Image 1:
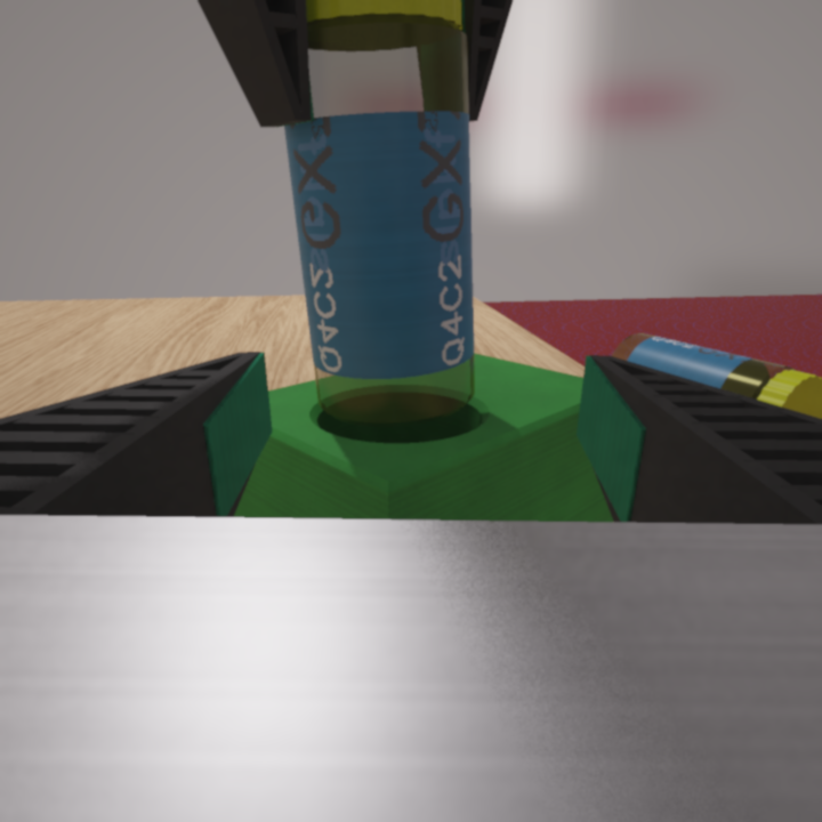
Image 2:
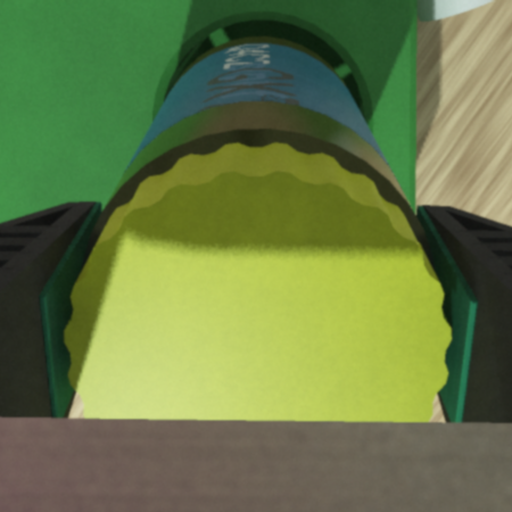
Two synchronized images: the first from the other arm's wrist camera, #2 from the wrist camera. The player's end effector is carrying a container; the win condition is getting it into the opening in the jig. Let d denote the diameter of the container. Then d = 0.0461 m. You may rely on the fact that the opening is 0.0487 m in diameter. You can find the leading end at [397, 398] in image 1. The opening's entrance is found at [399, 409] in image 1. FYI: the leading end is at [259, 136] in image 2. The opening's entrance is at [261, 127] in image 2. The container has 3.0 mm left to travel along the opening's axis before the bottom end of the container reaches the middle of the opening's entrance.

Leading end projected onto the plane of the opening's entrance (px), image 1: [397, 408]

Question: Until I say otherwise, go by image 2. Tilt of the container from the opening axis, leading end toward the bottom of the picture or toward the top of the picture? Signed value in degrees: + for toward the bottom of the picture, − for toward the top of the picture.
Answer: 0

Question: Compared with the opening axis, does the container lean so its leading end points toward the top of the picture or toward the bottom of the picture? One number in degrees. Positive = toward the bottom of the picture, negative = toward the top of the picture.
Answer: 0

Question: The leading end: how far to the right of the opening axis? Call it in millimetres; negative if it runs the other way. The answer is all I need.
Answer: -0.2
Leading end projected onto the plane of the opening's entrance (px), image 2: [260, 133]

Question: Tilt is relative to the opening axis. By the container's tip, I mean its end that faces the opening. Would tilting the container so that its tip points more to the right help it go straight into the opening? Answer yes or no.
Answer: yes
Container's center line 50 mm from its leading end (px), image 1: [384, 223]
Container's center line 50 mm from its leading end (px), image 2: [259, 203]

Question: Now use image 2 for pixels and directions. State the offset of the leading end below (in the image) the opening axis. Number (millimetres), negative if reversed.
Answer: +1.6

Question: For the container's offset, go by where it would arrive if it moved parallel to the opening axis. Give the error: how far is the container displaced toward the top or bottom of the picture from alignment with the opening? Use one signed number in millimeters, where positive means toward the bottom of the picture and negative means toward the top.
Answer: +1.6 mm
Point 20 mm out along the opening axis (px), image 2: [255, 148]

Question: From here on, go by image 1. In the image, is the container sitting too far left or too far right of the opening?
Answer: Left

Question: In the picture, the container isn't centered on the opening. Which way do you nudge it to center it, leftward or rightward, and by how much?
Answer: Rightward, 0.8 mm
